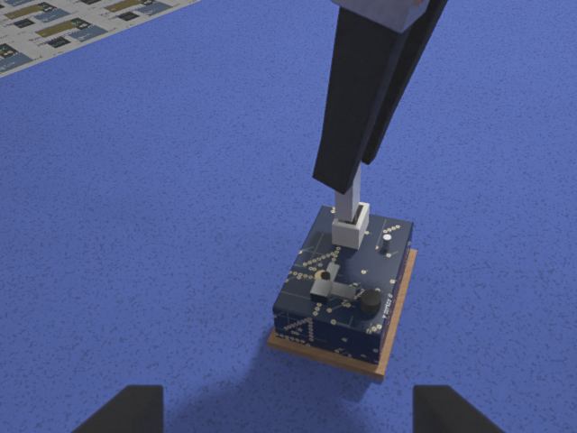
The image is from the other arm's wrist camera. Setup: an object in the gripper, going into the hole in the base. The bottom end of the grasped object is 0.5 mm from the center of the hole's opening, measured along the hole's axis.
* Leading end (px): (347, 211)
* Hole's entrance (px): (351, 213)
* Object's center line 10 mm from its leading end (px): (347, 193)
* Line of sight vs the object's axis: 52°
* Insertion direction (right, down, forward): [0.07, 0.74, 0.66]
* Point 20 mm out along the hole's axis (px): (351, 176)
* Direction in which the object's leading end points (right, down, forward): [0.05, 0.78, 0.62]
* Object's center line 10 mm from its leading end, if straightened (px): (347, 193)
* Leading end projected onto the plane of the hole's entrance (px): (347, 212)
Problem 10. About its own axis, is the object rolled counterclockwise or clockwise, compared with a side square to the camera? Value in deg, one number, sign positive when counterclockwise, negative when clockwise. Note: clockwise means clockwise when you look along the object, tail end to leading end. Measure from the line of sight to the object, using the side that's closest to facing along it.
-14
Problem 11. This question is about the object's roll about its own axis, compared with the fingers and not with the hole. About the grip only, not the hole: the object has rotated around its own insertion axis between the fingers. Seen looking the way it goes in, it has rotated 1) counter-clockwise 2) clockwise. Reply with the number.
1
